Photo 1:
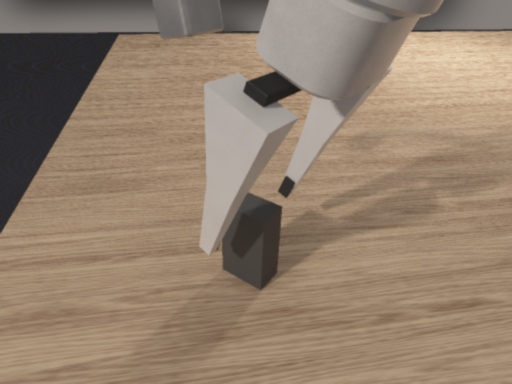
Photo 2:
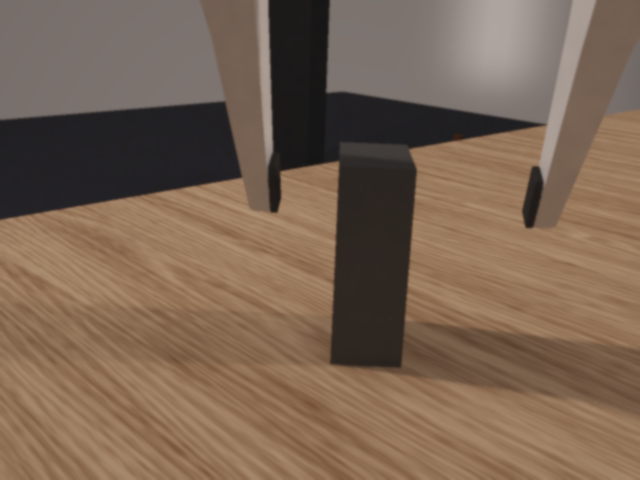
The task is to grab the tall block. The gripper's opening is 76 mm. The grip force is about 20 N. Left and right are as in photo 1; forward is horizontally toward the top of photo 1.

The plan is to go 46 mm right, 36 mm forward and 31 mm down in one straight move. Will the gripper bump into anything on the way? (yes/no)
yes
